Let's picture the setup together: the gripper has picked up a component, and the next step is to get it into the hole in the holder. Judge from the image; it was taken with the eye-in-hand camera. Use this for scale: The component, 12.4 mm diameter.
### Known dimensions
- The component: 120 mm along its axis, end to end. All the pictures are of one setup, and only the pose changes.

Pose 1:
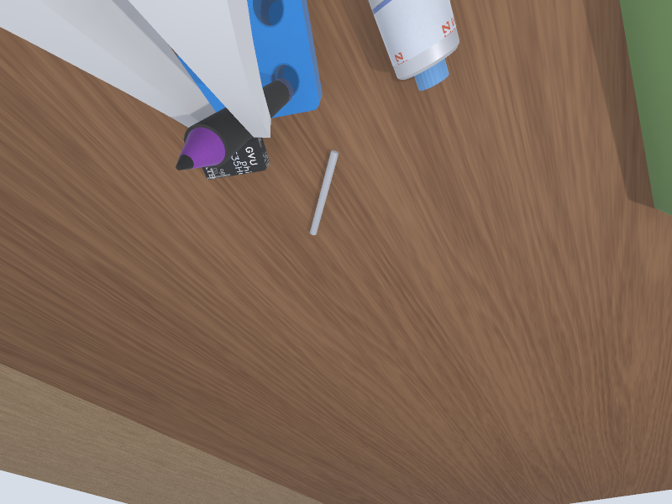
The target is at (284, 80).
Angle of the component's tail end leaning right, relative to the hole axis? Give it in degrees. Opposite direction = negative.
-3.6
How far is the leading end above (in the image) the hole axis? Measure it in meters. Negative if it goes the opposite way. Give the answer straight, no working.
-0.005
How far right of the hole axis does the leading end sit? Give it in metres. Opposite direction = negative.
-0.002
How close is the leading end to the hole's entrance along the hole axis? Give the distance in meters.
Hard to tell when looking along the axis: probably 0.000 to 0.003 m. A side view would help.

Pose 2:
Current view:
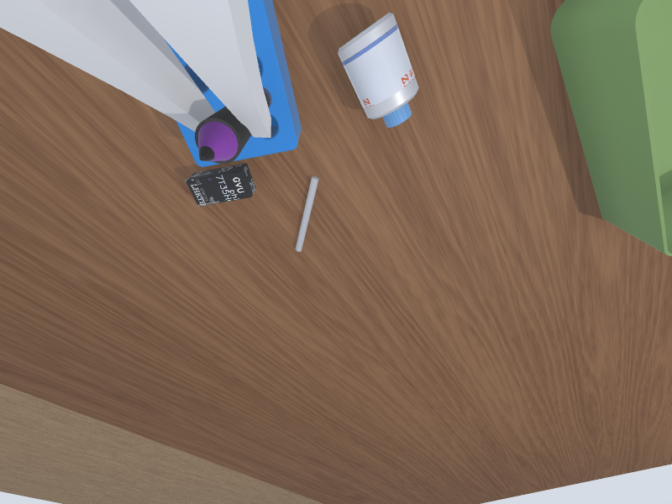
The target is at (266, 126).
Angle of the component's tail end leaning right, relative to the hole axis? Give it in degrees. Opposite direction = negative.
3.3
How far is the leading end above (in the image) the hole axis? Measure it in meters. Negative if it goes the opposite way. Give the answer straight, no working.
0.017
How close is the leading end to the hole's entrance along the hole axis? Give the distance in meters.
Hard to tell when looking along the axis: probably 0.000 to 0.012 m. A side view would help.

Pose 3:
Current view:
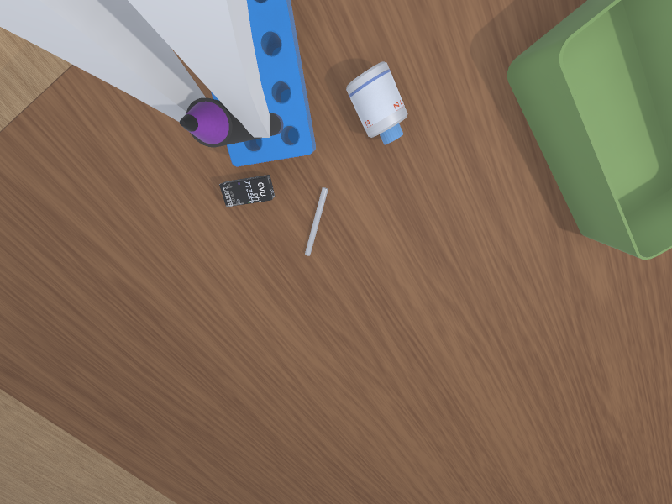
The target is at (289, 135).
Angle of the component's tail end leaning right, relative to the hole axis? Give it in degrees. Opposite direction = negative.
1.4
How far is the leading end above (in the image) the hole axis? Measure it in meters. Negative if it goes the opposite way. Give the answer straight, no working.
0.007
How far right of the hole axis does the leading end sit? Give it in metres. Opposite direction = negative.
0.000
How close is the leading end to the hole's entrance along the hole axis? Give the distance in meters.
Hard to tell when looking along the axis: probably 0.043 to 0.070 m. A side view would help.
